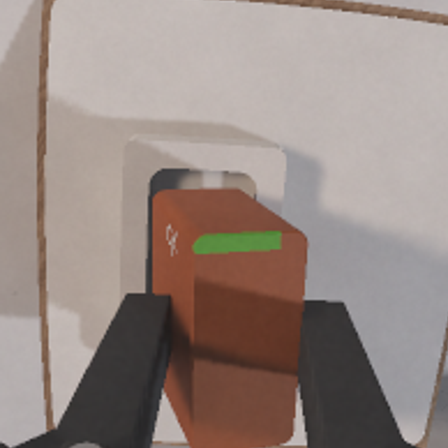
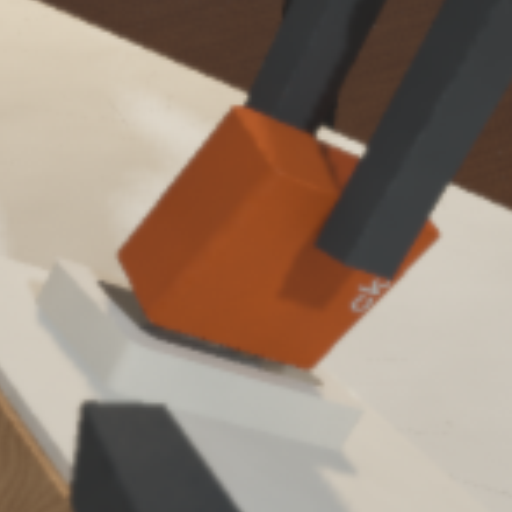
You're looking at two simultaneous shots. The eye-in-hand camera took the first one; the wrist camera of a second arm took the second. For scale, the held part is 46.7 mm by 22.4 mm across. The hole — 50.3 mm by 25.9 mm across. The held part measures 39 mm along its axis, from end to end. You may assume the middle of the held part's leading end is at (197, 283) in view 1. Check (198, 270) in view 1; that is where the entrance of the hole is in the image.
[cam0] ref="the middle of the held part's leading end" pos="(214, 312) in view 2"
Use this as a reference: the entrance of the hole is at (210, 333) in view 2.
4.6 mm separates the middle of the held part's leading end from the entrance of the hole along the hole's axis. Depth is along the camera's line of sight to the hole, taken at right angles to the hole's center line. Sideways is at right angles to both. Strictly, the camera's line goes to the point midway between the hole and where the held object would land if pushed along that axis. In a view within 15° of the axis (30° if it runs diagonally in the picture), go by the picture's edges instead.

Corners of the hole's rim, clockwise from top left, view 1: (149, 166), (258, 173), (243, 363), (143, 358)
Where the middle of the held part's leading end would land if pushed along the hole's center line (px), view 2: (204, 331)
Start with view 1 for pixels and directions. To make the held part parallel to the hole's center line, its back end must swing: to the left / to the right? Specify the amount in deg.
15 deg left
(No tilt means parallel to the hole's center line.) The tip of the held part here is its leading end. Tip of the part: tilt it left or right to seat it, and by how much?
Right by 15°
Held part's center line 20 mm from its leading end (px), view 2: (276, 242)
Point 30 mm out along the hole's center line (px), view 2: (283, 206)
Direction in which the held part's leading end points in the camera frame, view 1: [-0.35, -0.33, 0.88]
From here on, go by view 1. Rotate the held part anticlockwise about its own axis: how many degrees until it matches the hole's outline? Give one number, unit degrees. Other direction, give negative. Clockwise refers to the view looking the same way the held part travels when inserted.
-2
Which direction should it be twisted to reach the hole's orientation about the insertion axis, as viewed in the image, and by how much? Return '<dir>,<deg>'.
clockwise,2
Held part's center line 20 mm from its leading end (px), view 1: (220, 314)
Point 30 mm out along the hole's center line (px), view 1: (196, 318)
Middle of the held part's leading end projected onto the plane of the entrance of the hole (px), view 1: (197, 276)
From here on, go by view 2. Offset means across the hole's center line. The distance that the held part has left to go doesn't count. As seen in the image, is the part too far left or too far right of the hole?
Too far left
